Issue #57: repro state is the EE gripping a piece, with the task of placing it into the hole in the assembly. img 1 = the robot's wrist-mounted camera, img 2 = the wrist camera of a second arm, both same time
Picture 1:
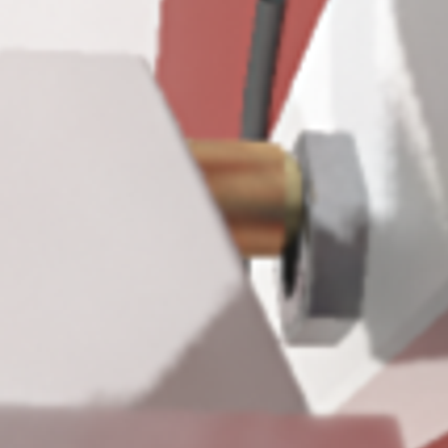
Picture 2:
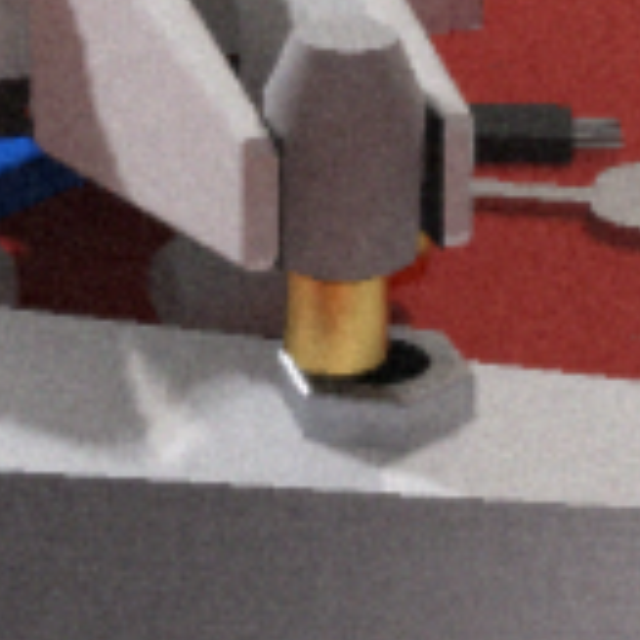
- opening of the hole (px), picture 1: (291, 239)
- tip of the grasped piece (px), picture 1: (295, 201)
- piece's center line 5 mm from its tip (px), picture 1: (244, 199)
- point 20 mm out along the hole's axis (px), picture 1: (91, 231)
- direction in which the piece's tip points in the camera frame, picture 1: [1.00, 0.03, -0.03]
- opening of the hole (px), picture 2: (376, 361)
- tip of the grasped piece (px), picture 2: (334, 363)
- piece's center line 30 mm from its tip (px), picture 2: (343, 106)
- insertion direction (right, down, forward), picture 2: [0.02, 0.95, 0.32]
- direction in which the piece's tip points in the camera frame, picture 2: [-0.01, 0.94, 0.33]
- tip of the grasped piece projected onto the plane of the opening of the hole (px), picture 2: (334, 366)
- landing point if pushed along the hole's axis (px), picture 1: (298, 201)
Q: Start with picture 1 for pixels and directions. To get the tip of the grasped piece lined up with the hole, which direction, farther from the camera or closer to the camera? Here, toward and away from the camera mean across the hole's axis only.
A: farther
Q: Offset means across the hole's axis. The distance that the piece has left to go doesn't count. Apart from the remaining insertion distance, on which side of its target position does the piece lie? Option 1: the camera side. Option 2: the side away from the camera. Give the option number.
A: 1
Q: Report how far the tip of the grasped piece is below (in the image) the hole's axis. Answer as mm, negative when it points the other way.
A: -3.8
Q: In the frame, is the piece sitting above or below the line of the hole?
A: Above
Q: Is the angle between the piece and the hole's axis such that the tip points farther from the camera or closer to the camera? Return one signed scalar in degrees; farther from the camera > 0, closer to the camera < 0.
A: -2
